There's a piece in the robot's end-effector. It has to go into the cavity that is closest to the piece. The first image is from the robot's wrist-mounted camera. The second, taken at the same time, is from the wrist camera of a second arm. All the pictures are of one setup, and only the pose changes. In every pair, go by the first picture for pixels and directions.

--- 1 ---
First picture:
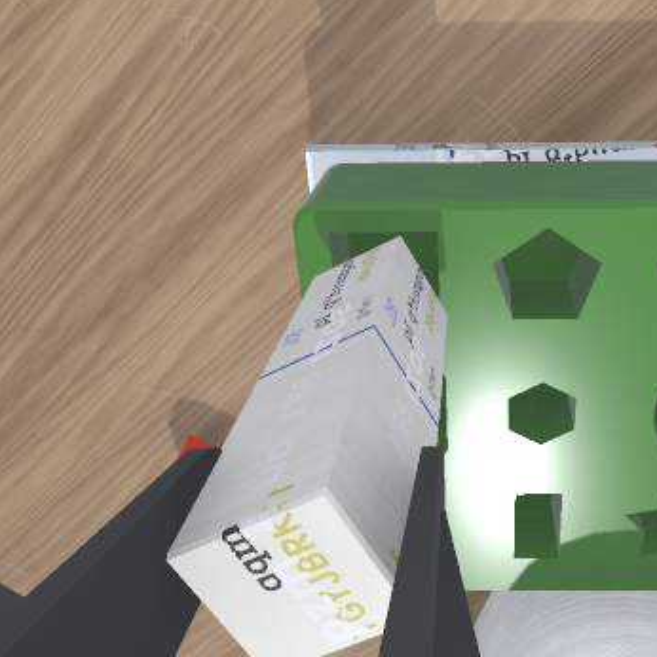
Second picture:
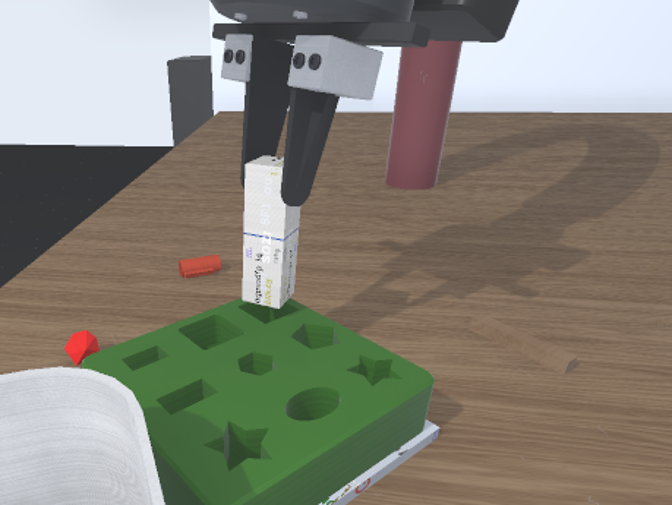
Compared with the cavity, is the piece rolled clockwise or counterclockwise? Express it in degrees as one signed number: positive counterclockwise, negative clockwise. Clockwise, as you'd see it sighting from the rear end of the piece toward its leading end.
26
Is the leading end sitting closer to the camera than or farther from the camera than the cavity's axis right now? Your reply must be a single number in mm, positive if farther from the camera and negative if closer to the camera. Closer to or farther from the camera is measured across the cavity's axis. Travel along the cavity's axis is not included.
0
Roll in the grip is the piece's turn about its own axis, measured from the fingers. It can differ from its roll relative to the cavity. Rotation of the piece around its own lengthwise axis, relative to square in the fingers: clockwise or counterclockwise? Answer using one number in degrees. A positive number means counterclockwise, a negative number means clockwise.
26
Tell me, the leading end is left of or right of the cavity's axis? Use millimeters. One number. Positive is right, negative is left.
0
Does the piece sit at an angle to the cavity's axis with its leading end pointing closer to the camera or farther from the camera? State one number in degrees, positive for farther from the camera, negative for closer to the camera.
2

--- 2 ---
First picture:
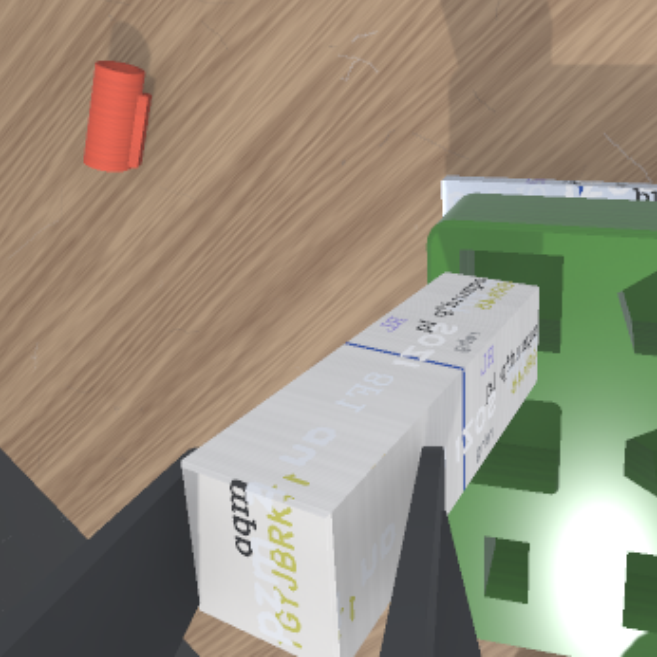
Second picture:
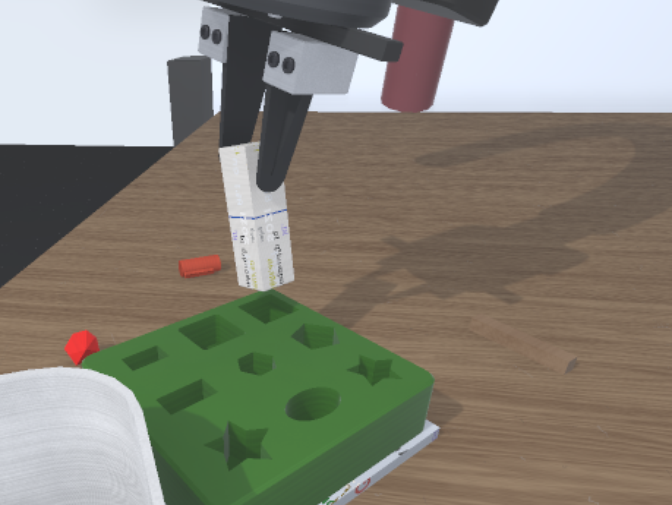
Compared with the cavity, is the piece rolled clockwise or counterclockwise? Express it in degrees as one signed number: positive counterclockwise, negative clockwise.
0
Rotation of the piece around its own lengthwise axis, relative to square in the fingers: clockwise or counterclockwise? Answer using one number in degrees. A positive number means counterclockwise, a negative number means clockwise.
-1
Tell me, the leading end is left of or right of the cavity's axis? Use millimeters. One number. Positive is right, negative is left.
-2

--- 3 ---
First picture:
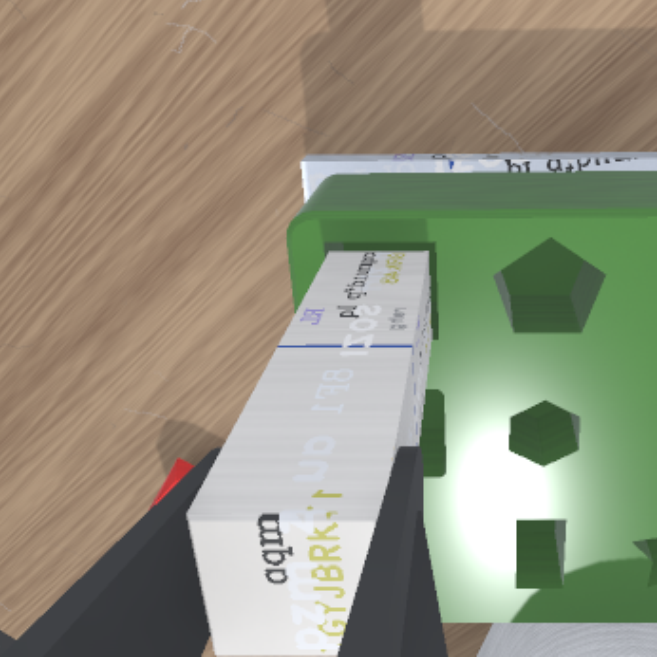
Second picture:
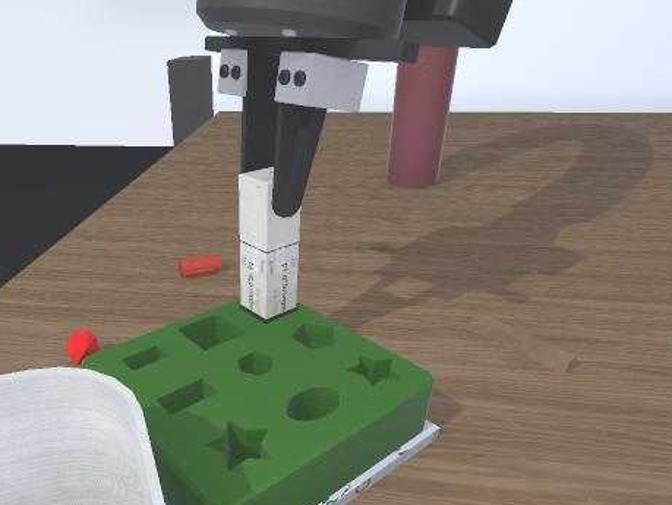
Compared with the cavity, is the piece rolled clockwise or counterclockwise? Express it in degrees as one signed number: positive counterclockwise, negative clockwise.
0
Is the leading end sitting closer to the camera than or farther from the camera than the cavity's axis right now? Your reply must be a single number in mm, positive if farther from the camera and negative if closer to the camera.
0
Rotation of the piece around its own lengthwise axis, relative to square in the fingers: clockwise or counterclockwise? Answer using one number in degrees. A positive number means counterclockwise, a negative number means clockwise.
0
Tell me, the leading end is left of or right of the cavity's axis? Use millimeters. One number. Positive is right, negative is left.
0
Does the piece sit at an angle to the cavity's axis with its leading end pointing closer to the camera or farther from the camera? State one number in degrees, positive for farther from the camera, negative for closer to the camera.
0

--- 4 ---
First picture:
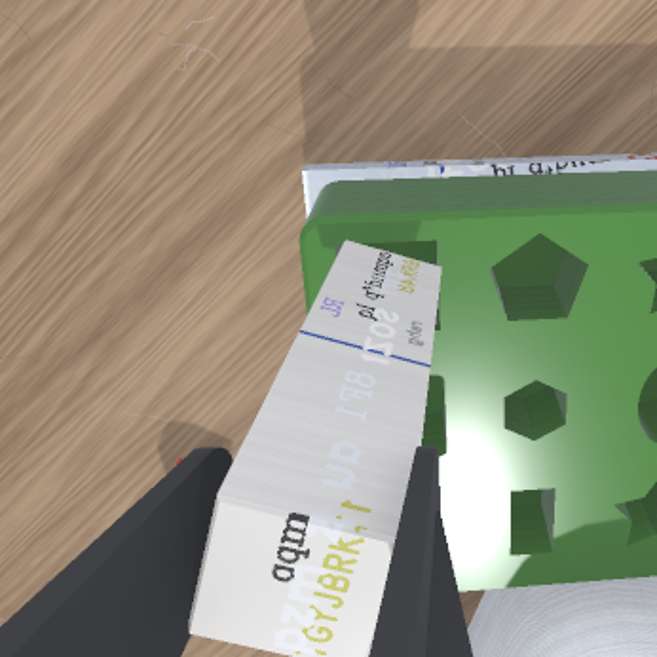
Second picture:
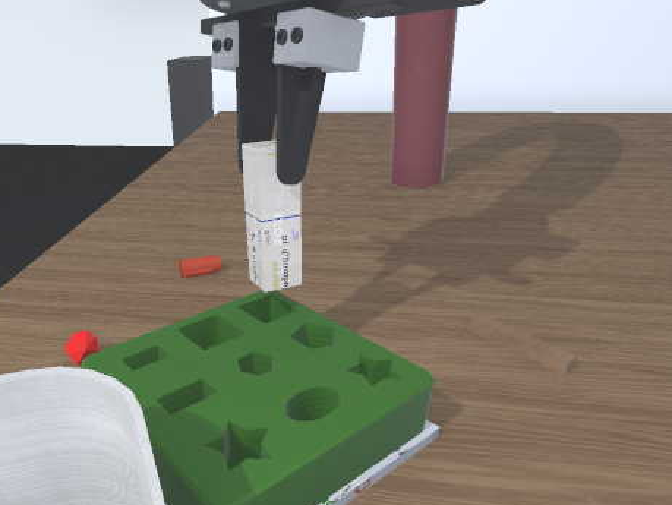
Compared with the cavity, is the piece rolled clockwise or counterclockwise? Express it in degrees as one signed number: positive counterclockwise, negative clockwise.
-18
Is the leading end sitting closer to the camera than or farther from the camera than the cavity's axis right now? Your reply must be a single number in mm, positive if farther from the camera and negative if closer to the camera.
-5
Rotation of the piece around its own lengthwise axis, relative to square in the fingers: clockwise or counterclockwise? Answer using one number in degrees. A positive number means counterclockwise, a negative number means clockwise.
-18
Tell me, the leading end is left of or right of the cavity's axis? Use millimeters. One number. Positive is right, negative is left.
-1
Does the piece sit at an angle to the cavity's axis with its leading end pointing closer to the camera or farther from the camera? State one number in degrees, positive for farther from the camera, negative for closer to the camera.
-1
